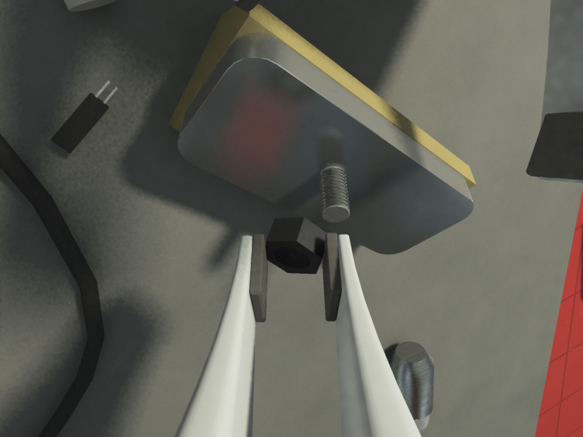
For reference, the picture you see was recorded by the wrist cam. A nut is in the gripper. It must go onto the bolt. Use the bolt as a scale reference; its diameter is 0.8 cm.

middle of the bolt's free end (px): x=335, y=214
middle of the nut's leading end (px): x=299, y=234
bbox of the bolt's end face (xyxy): [322, 206, 349, 222]
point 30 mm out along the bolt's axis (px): x=345, y=317
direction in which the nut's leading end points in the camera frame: [0.26, -0.77, 0.58]
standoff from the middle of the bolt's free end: 14.0 mm
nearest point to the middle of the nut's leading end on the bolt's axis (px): x=339, y=258
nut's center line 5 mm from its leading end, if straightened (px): x=299, y=252

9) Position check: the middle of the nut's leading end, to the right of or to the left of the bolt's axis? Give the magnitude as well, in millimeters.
9.5 mm left

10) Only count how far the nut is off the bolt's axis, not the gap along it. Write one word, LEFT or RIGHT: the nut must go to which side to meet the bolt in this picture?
RIGHT

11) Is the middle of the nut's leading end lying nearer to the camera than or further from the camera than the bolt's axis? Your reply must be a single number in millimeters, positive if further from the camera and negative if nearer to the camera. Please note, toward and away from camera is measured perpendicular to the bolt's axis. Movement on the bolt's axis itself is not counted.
-11.7
